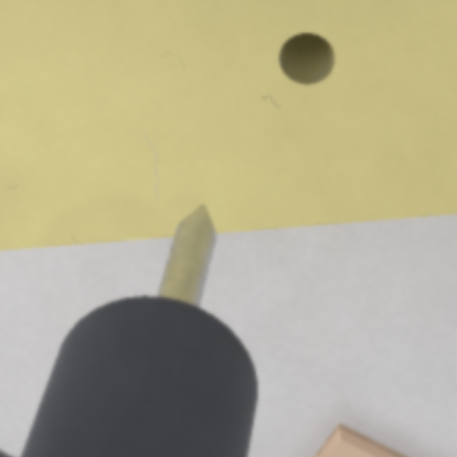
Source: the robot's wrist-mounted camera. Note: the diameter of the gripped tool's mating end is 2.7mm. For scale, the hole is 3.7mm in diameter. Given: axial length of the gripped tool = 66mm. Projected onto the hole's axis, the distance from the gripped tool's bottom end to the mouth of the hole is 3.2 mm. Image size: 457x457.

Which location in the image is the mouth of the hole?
[307, 58]
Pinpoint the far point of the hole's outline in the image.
[304, 84]
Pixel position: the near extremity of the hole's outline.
[309, 32]
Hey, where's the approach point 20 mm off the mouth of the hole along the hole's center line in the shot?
[300, 205]
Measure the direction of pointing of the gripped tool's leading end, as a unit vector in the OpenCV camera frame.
[0.09, -0.51, 0.86]
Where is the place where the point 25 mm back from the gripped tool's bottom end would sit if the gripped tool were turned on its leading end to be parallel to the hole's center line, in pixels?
[173, 424]
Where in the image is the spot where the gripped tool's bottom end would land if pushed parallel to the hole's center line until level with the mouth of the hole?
[206, 184]
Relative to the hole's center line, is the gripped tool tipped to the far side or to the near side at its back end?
near side
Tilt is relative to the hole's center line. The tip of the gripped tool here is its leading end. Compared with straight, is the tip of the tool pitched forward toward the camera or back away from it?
The tip is pitched back away from the camera.
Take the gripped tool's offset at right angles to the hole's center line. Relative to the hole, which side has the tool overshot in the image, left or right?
Left
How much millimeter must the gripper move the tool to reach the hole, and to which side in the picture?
6 mm to the right
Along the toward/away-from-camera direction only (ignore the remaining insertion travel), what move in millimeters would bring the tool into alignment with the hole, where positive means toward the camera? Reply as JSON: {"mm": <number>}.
{"mm": 10}
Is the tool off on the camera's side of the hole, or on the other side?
the other side
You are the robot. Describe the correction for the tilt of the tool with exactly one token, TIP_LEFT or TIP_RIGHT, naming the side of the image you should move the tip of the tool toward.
TIP_LEFT
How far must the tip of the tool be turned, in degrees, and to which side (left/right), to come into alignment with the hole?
3 degrees, left
